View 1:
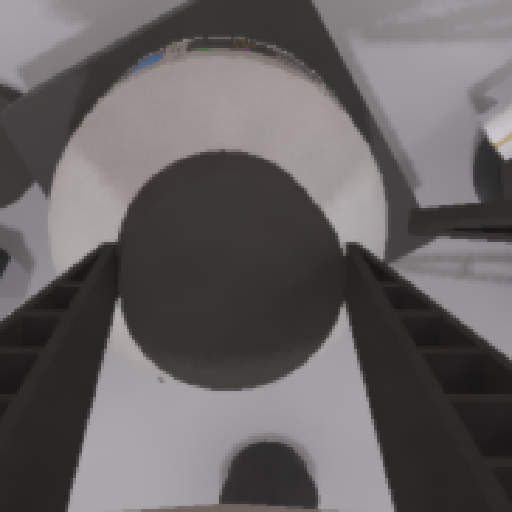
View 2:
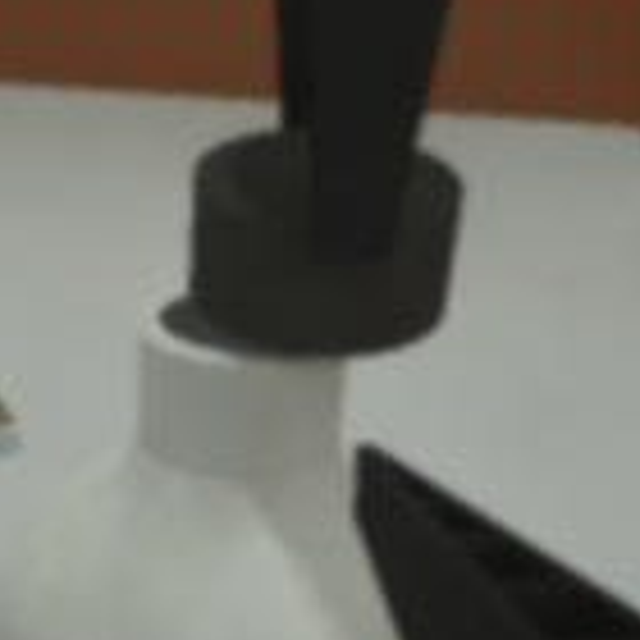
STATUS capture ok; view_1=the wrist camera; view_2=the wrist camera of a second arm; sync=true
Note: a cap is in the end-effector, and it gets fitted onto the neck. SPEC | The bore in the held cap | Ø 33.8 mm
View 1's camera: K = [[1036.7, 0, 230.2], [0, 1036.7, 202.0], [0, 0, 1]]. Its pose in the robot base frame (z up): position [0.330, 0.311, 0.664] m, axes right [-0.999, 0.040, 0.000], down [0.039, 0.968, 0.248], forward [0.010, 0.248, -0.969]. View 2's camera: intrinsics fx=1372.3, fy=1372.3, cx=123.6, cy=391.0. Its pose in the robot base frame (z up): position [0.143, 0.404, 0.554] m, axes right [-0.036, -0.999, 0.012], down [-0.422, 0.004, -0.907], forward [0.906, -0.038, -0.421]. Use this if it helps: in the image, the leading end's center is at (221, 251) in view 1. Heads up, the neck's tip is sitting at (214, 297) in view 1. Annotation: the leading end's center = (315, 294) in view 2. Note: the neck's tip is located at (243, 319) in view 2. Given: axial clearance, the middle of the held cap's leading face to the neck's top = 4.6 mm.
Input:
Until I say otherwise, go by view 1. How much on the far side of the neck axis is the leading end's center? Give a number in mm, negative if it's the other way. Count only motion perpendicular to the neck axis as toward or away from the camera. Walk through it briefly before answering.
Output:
View 1: leading end at (221, 251), neck at (214, 297)
View 2: leading end at (315, 294), neck at (243, 319)
Let g be the gap along the axis, d the offset away from view 1's camera, and s the offset to the right in view 1
s ≈ 0.9 mm
In view 1 it looks -8.4 mm out along the axis: 0.34 g + 0.94 d - 0.01 s = -8.4
In view 2 it looks 4.2 mm out along the axis: 0.93 g - 0.02 d - 0.37 s = 4.2
Solving: g = 4.6 mm, d = -10.6 mm
=> -10.6
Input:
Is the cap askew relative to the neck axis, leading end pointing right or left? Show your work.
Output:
Leading end at (221, 251)
10 mm back along its center line: (227, 268)
If it were straight, that would be at (220, 268)
The difference has a component of 6.8 px right
At about 5.71 px/mm, that's 6.8 / 5.71 = 1.2 mm
Its tail end leans asin(1.2 / 10) = 7° that way, so its leading end points left
=> left
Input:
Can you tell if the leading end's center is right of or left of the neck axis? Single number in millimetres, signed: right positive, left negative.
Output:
0.9
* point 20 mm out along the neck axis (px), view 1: (212, 336)
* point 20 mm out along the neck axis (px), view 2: (250, 192)
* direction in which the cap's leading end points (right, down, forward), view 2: [-0.02, 0.85, 0.53]
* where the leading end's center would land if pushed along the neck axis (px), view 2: (313, 323)
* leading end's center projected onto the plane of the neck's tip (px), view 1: (221, 244)
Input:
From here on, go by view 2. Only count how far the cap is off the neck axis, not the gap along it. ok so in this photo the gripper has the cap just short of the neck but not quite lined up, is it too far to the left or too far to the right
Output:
too far to the right
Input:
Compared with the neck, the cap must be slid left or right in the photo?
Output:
Left
